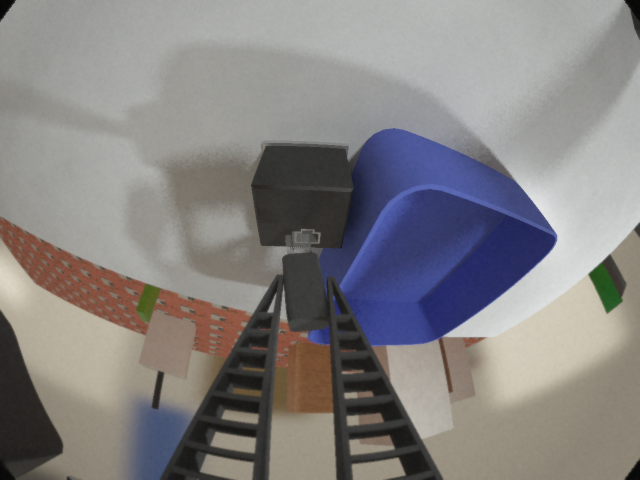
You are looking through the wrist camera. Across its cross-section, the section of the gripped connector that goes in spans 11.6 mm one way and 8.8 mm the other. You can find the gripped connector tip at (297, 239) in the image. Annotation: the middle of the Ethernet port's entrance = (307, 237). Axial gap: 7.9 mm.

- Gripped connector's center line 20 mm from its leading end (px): (301, 269)
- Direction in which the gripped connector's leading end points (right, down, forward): [-0.16, -0.68, 0.72]
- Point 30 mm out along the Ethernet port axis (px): (305, 285)
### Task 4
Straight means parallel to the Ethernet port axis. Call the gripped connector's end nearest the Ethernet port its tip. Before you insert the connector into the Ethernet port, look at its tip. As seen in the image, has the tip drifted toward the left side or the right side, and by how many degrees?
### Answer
The left side, 7.9 degrees
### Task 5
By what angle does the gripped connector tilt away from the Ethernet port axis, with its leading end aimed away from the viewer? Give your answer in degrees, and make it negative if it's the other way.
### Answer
5.2
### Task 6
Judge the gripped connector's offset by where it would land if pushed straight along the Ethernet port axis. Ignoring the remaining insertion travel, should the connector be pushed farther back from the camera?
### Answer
Yes.
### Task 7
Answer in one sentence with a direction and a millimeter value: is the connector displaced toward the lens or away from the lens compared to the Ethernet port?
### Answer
It is displaced 7.1 mm toward the lens.
